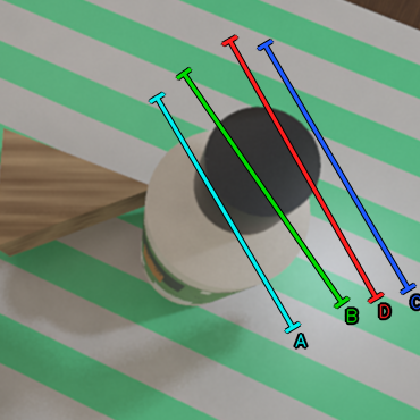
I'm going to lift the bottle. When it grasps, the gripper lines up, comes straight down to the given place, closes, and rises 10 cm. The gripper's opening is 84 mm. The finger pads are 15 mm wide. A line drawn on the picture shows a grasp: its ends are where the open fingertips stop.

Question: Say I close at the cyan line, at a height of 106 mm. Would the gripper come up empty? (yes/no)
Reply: no
